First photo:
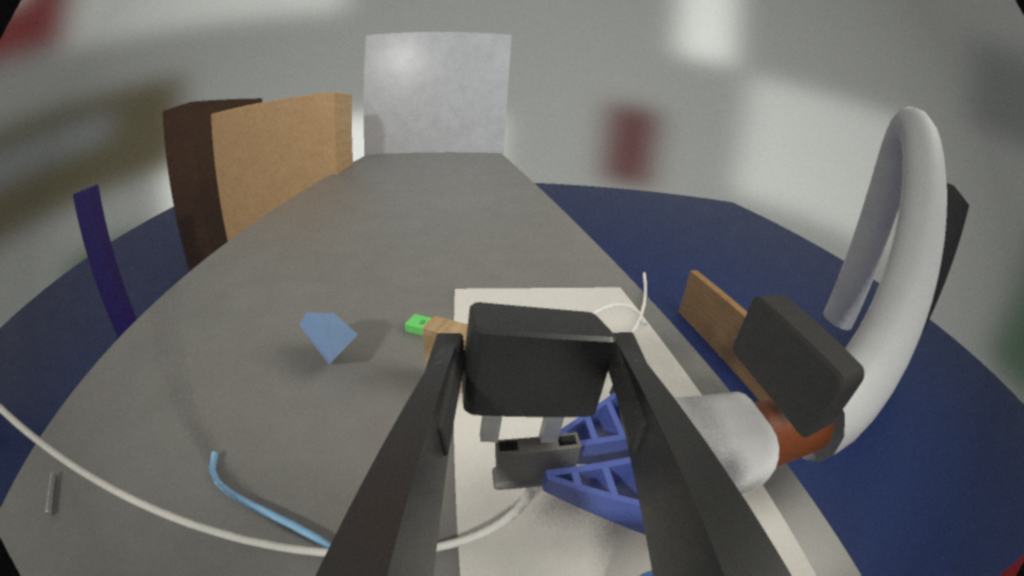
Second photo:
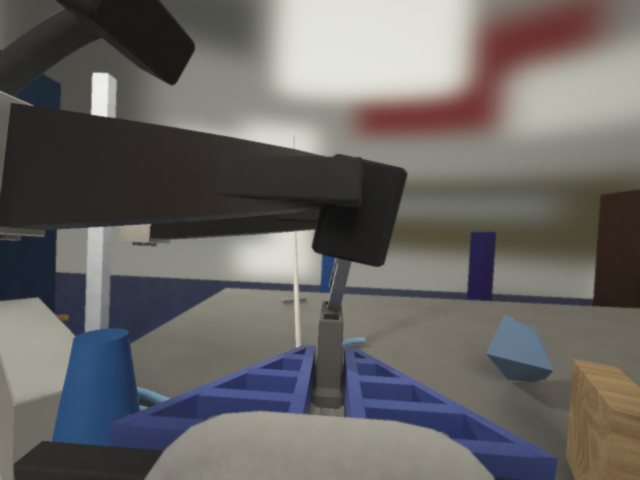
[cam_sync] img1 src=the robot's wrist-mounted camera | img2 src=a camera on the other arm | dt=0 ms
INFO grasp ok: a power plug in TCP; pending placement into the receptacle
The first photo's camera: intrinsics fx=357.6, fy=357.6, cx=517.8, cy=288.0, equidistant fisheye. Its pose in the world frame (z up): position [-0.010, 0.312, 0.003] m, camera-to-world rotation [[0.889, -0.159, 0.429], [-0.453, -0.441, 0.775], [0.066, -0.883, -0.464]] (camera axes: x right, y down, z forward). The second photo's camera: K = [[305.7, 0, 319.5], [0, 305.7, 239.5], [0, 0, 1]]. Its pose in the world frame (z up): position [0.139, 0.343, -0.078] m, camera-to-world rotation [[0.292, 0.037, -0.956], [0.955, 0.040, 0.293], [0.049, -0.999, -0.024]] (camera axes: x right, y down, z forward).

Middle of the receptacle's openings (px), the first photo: (538, 443)
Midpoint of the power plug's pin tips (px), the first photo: (518, 440)
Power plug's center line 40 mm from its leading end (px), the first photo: (538, 343)
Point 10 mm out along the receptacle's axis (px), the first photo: (540, 426)
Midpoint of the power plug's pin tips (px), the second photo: (333, 297)
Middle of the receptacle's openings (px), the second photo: (331, 309)
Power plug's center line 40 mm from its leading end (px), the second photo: (358, 191)
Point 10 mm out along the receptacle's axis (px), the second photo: (333, 280)
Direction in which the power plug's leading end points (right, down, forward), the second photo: [-0.22, 0.97, 0.14]
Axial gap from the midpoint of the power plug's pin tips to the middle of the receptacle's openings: 2.8 mm
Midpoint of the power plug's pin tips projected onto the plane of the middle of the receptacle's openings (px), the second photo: (332, 305)
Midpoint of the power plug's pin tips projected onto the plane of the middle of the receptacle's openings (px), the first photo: (518, 444)
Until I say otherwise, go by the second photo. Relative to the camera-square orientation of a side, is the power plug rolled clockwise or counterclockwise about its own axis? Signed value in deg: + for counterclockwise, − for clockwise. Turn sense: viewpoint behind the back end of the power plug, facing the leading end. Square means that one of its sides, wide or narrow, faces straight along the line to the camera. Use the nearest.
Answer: +4
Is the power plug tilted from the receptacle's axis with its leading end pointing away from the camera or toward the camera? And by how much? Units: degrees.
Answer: Away, 9 degrees
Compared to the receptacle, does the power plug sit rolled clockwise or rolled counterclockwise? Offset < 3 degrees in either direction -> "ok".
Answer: ok
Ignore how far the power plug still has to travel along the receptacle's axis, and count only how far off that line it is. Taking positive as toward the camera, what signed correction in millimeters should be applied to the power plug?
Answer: +7.3 mm
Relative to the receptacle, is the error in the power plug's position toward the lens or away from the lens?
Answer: Away from the lens
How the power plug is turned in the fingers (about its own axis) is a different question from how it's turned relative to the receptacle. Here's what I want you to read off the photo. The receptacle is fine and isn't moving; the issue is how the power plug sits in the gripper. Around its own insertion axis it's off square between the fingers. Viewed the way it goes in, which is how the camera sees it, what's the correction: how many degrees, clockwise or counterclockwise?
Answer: 9 degrees clockwise
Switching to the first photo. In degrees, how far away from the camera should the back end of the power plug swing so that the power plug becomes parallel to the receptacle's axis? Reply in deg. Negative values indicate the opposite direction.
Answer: -12
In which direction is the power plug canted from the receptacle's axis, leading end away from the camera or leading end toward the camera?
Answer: Toward
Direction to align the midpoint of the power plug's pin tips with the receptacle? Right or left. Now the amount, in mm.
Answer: Right, 7.2 mm
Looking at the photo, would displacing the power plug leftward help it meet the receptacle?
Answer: No
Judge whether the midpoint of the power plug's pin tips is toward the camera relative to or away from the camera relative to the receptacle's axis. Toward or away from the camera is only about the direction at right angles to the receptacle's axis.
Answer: Toward
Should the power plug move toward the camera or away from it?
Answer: away
